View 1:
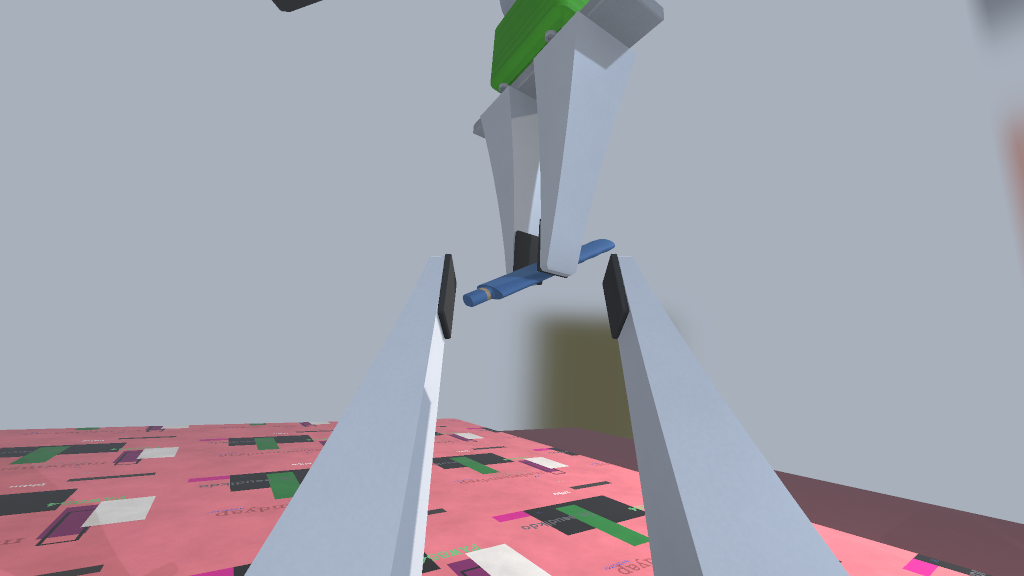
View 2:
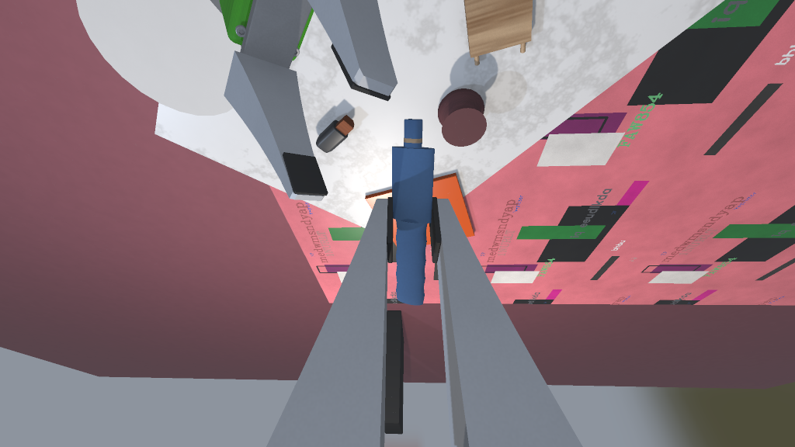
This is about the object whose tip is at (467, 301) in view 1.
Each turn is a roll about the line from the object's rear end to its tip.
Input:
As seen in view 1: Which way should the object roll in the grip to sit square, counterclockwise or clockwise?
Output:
Counterclockwise
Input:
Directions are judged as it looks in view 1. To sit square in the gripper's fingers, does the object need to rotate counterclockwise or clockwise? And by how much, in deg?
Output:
20° counterclockwise
